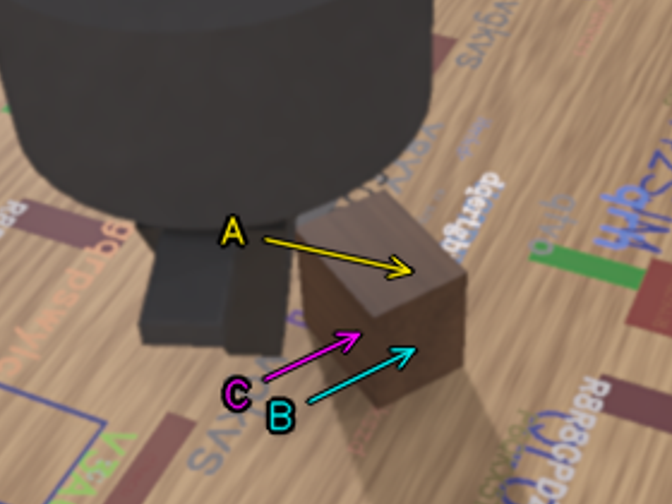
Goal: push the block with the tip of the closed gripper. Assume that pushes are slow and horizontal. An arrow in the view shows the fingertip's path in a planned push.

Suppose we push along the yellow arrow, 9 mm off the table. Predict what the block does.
It slides, and turns clockwise by about 35° (seen from above).
